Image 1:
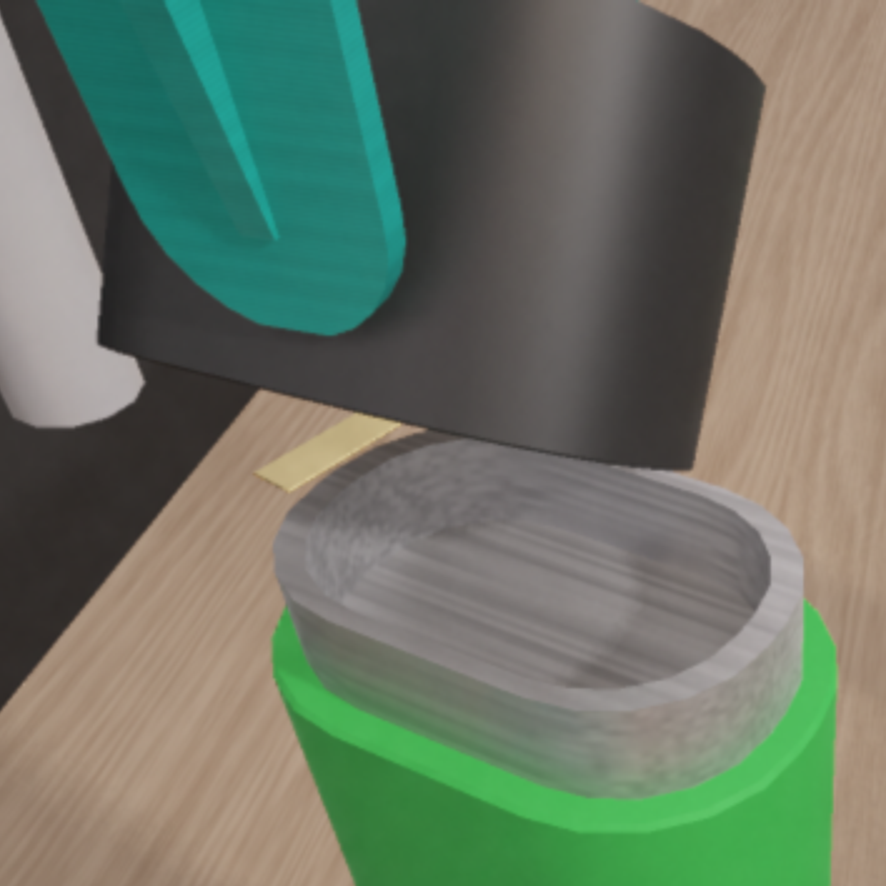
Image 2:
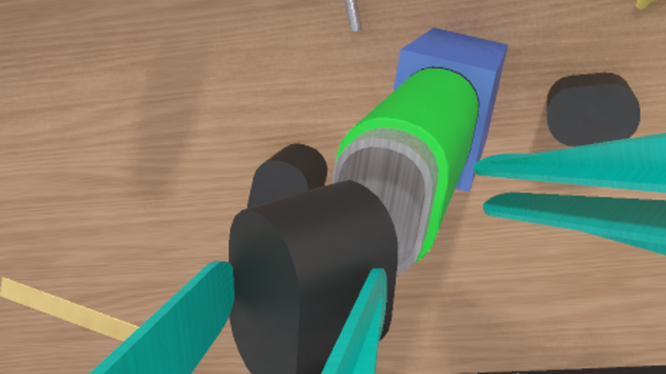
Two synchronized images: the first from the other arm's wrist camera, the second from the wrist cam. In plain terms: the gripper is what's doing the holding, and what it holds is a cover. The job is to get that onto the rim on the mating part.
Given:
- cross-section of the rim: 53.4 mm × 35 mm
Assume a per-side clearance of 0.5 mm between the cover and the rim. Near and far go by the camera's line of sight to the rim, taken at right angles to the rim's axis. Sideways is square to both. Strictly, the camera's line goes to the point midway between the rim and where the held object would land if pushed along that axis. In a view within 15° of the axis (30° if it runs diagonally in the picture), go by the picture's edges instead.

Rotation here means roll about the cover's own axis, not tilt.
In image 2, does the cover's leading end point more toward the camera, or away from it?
away
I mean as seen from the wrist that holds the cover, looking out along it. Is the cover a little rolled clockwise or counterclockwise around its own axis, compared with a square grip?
clockwise
